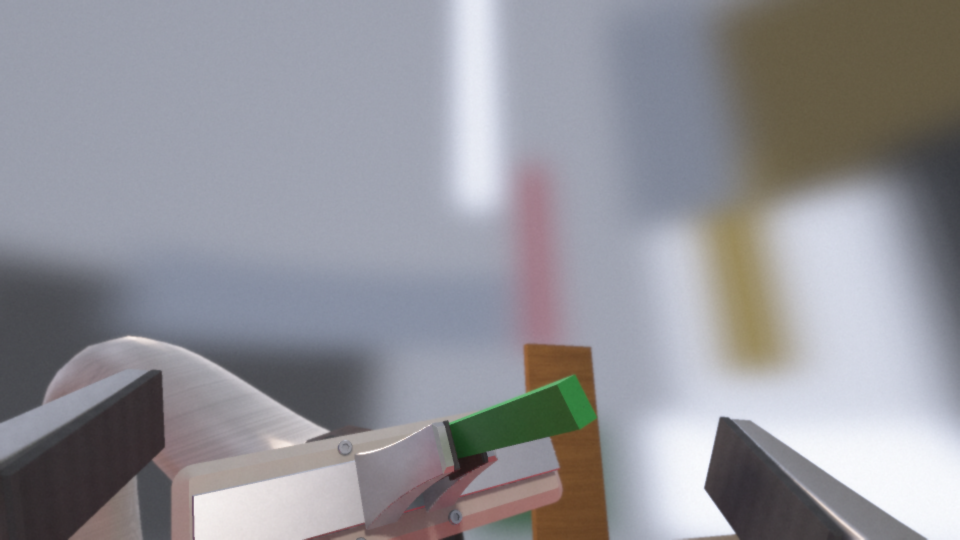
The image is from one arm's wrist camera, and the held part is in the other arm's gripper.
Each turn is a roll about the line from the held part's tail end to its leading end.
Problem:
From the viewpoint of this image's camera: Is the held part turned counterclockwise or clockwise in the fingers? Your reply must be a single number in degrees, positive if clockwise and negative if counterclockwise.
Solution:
-15.1

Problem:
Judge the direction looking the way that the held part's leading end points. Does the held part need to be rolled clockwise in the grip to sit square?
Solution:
No

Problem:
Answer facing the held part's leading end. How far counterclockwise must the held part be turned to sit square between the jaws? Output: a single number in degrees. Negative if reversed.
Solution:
-15.1

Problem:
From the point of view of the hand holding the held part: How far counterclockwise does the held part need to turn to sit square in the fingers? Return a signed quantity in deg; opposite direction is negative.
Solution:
+15.1
